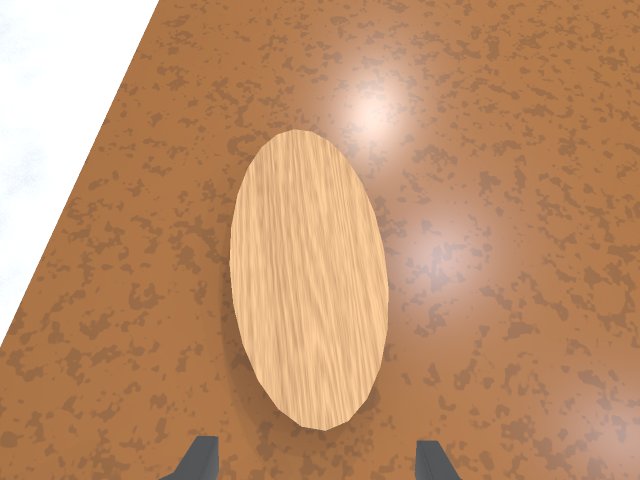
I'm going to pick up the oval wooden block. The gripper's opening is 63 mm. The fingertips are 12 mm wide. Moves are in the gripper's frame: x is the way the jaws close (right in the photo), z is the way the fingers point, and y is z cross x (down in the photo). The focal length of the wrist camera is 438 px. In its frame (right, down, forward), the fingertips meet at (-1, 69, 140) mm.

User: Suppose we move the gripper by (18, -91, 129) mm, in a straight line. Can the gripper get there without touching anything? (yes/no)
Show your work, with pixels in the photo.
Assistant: Path of the gripper's tip: (317, 455) to (353, 164)
Height above the table: 57 mm to 3 mm
After 98 mm, a finger hits the oval wooden block at (264, 250).
Answer: no
